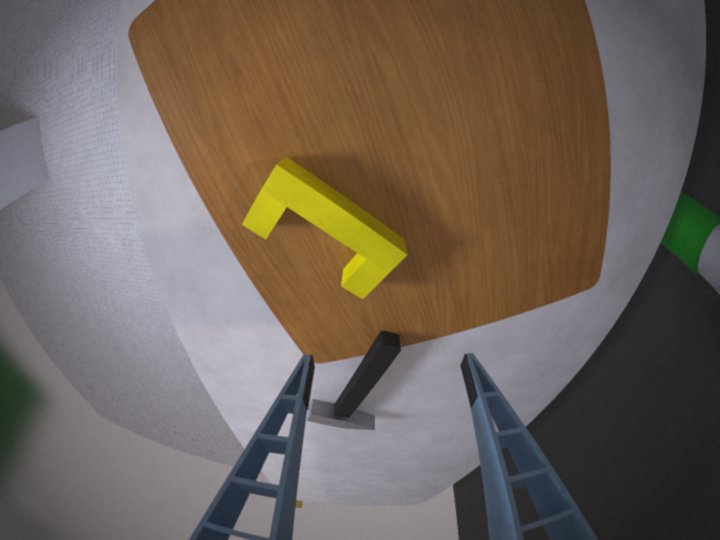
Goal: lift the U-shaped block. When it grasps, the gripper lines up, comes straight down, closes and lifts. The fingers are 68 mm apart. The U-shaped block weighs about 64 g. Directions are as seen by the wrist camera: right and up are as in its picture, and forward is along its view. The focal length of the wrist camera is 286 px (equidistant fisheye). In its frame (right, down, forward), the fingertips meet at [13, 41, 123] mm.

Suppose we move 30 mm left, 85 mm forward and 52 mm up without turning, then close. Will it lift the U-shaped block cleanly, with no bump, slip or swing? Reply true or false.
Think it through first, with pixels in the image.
Open fingertips: [292, 255] and [383, 255]
Their height above the table: 8 mm
Way in: a finger hits the U-shaped block at [384, 271].
Answer: false
